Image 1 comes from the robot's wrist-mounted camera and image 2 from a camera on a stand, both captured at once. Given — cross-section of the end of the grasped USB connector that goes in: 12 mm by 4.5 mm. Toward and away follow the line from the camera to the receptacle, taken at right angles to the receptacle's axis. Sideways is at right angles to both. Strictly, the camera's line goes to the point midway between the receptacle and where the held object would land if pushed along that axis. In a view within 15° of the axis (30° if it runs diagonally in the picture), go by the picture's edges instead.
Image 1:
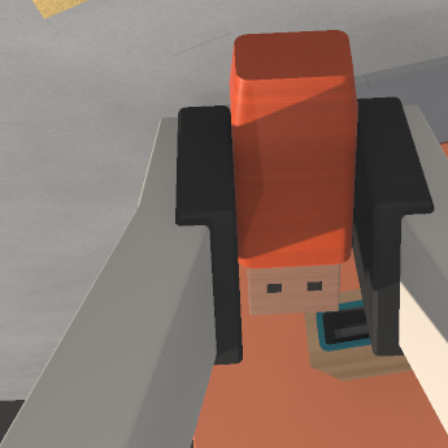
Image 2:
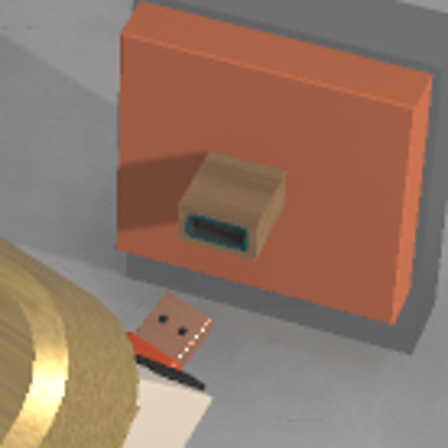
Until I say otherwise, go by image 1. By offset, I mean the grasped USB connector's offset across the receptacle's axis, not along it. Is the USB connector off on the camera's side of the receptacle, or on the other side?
the other side
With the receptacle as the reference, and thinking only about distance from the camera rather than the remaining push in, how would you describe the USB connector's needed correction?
Closer to the camera
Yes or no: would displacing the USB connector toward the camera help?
Yes
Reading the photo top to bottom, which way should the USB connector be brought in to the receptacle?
Toward the top
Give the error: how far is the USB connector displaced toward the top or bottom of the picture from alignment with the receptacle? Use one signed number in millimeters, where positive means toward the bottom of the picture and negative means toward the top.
+2.6 mm
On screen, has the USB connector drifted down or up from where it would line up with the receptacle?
Down
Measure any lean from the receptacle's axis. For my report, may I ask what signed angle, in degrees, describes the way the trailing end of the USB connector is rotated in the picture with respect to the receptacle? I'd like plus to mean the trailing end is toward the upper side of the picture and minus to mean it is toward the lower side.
+32°
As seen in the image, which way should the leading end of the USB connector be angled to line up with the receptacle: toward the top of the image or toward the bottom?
top
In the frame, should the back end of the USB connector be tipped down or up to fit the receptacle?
down
